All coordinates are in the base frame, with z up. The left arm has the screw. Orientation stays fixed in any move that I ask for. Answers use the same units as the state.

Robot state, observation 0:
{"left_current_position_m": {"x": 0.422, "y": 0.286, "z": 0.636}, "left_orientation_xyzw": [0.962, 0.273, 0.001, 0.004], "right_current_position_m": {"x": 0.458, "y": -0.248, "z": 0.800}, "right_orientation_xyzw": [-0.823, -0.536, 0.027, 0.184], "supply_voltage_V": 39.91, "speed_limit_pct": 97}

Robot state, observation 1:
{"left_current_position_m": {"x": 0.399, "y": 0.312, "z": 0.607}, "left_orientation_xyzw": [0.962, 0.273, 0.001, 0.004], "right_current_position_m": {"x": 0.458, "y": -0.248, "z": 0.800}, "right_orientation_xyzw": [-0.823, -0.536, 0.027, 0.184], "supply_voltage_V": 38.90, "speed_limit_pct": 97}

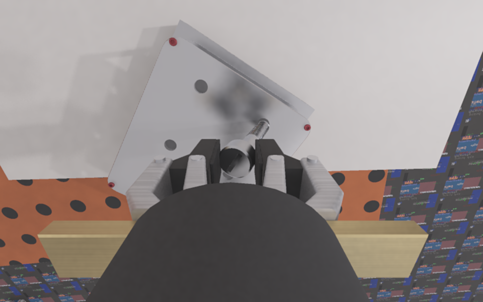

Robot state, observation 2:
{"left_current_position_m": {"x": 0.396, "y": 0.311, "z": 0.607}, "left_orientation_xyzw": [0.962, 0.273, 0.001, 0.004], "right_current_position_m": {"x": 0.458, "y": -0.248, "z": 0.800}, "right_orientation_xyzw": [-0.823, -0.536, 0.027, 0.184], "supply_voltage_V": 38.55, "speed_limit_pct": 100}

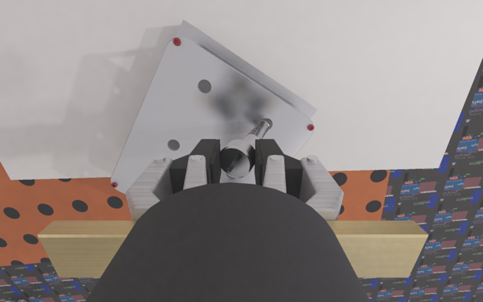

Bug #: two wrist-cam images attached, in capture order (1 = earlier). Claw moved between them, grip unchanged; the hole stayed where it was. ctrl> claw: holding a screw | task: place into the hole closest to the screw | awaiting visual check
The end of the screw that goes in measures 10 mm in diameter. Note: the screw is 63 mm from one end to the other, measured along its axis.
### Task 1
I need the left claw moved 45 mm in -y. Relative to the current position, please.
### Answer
{"x": 0.000, "y": -0.045, "z": 0.000}

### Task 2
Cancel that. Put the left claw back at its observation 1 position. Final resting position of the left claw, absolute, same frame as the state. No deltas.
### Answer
{"x": 0.399, "y": 0.312, "z": 0.607}

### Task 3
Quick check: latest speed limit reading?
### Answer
100%
